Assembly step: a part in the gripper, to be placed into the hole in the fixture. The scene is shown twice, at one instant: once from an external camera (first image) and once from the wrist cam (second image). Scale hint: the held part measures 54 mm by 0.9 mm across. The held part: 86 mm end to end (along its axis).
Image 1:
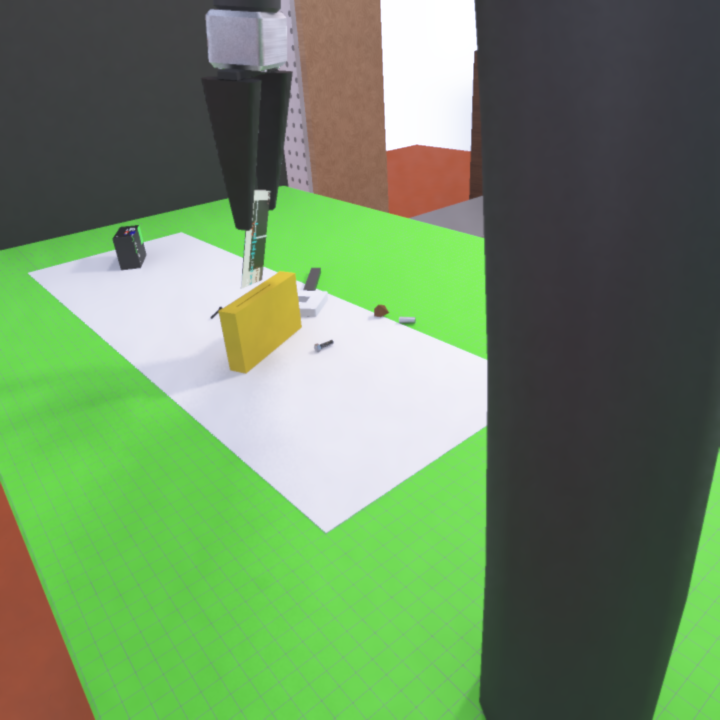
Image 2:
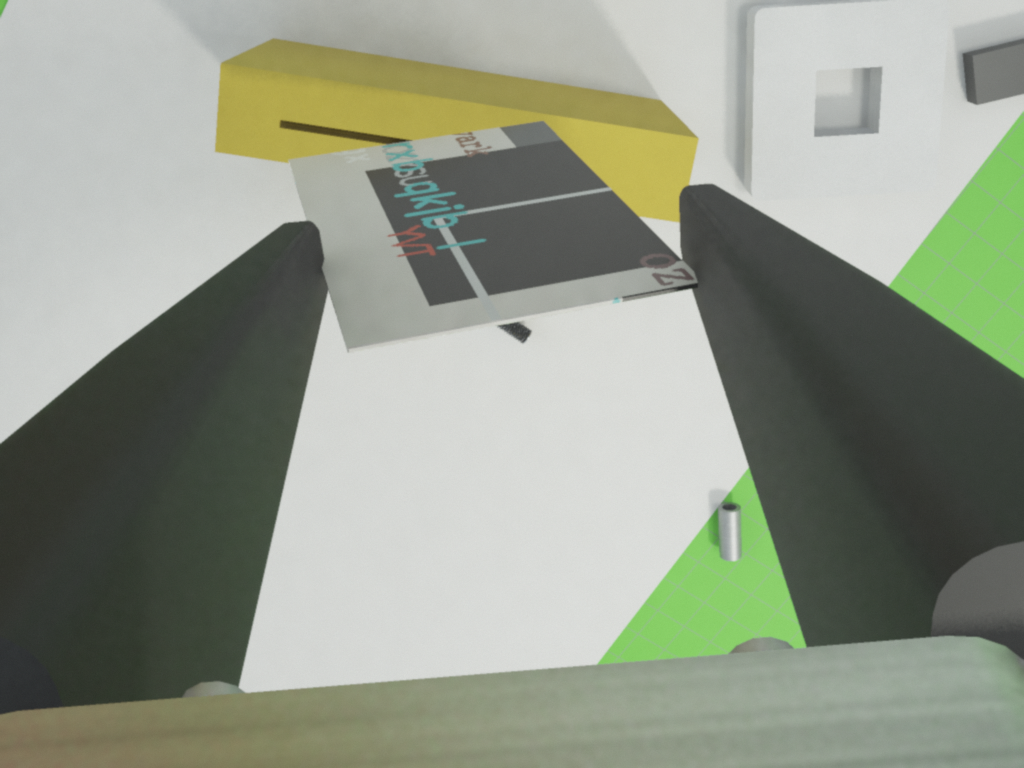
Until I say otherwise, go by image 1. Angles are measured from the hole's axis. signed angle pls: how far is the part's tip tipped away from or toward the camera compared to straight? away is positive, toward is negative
-8.8°
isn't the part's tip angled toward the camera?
yes
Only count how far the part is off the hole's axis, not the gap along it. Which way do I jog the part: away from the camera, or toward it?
toward
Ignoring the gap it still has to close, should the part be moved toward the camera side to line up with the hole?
Yes
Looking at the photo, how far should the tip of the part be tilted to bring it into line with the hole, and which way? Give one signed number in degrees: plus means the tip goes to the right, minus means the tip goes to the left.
13.8°
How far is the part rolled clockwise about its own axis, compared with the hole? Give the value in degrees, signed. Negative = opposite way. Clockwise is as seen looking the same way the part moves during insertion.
-14.2
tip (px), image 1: (251, 284)
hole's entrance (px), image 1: (253, 295)
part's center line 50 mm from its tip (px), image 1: (256, 230)
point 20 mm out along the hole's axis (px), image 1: (250, 275)
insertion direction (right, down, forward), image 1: [0.06, 0.87, 0.49]
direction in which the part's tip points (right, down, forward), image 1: [-0.14, 0.94, 0.31]
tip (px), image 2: (418, 141)
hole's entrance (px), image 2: (406, 143)
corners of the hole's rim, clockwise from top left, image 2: (282, 120), (529, 158), (528, 166), (282, 128)
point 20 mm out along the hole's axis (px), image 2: (399, 160)
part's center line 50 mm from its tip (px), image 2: (474, 228)
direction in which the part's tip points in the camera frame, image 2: [-0.26, -0.47, 0.84]
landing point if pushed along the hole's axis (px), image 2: (421, 134)
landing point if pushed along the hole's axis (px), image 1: (253, 293)
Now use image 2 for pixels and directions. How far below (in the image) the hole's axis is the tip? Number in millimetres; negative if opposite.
-2.0
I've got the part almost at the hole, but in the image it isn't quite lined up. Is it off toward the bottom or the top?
top
